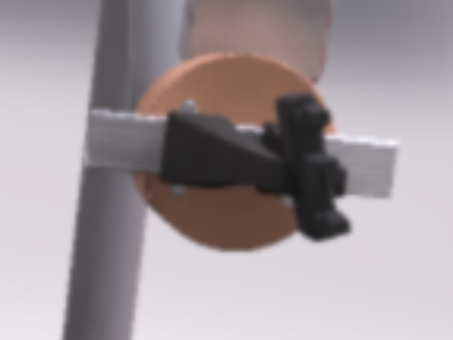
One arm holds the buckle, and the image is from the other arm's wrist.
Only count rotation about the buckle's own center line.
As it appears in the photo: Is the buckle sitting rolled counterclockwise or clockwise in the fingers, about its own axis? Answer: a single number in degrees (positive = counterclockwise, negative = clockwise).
18

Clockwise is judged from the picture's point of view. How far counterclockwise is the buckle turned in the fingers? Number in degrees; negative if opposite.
18
